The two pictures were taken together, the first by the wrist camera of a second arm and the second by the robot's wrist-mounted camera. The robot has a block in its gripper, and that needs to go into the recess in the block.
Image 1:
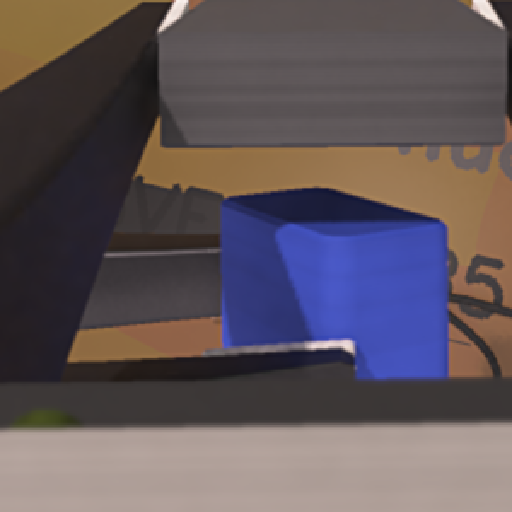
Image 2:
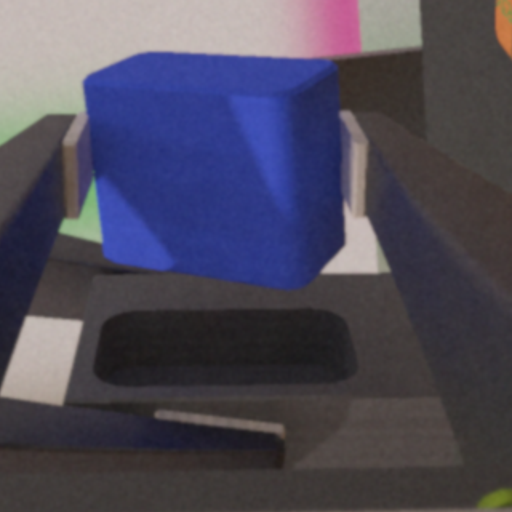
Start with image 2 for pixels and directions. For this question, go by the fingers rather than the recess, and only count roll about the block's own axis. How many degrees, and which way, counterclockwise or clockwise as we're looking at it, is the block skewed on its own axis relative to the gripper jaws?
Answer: 29.6 degrees clockwise
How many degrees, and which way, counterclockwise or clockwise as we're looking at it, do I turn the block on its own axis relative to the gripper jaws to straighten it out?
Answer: 29.6 degrees counterclockwise
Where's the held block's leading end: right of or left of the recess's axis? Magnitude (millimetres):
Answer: 0 mm
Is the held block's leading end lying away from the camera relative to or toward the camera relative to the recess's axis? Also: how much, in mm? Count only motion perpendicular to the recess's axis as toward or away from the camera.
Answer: Away, 5 mm
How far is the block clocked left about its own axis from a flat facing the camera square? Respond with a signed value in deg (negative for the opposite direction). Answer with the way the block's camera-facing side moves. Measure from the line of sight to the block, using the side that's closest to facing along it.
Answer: 30.8
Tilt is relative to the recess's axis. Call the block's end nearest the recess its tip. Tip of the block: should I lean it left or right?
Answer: Left.
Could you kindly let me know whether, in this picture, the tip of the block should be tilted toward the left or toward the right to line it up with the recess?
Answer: The tip should be tilted toward the left.
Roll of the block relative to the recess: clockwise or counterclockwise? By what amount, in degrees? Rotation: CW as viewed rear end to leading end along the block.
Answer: Clockwise, 29.6°
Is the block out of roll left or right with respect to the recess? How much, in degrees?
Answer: Left, 29.6°
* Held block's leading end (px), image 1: (327, 208)
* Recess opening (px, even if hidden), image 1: (293, 112)
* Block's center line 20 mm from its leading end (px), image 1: (328, 329)
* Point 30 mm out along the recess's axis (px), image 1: (295, 290)
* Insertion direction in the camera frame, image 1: [0.00, -0.99, -0.11]
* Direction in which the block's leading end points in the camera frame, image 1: [-0.01, -1.00, -0.02]
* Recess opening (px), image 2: (225, 344)
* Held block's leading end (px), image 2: (224, 251)
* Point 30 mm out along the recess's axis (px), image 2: (226, 191)
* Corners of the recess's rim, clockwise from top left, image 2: (104, 310), (343, 307), (363, 383), (88, 387)
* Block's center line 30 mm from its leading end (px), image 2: (210, 94)
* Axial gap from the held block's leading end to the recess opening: 16 mm
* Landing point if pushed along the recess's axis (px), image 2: (224, 330)
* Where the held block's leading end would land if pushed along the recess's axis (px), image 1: (326, 112)
